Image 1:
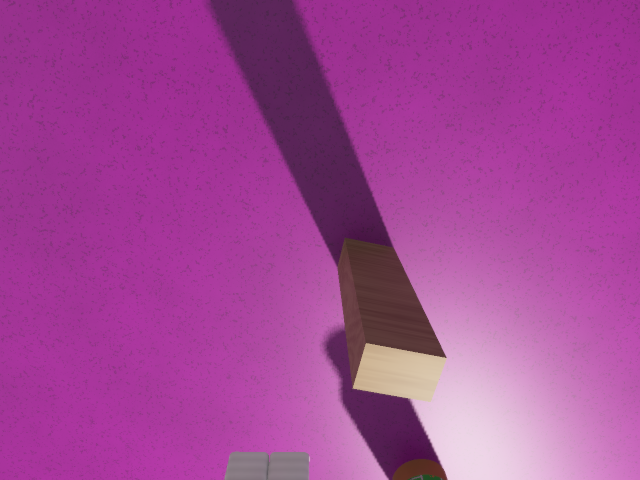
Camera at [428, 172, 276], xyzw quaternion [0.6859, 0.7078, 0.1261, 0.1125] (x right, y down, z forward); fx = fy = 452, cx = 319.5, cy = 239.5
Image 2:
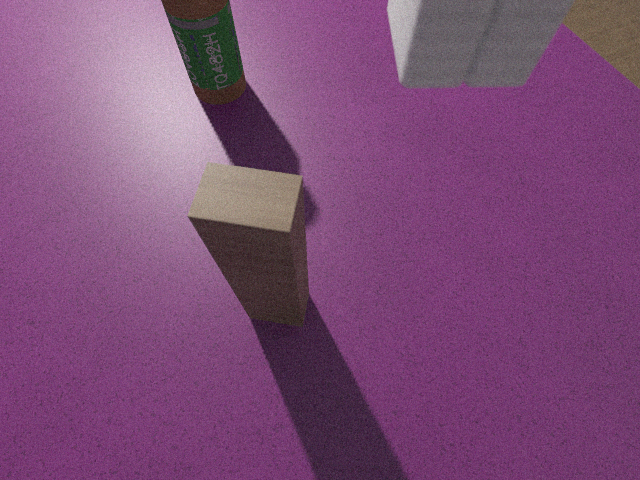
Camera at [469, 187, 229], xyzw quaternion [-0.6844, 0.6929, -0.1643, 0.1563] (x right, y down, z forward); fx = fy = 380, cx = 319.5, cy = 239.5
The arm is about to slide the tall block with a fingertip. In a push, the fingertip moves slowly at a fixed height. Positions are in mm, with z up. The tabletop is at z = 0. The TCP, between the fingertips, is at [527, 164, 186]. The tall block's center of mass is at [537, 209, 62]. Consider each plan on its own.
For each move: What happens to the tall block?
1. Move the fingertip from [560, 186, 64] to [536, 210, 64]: It starts to tip over.
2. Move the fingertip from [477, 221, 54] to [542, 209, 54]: It starts to tip over.
